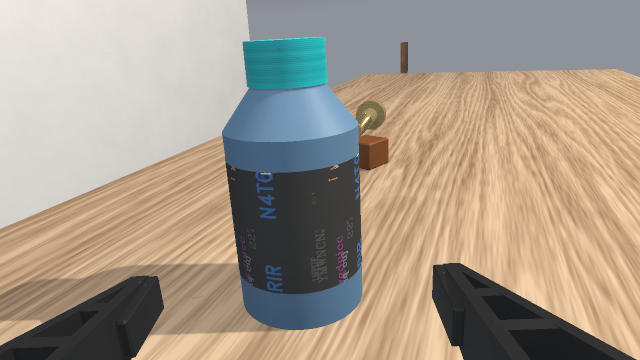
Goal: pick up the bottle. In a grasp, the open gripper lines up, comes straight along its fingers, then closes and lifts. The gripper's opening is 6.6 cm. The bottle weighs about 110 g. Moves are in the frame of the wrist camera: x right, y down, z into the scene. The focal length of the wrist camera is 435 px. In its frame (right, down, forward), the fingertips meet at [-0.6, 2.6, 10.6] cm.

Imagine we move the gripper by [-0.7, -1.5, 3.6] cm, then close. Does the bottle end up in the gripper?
No.
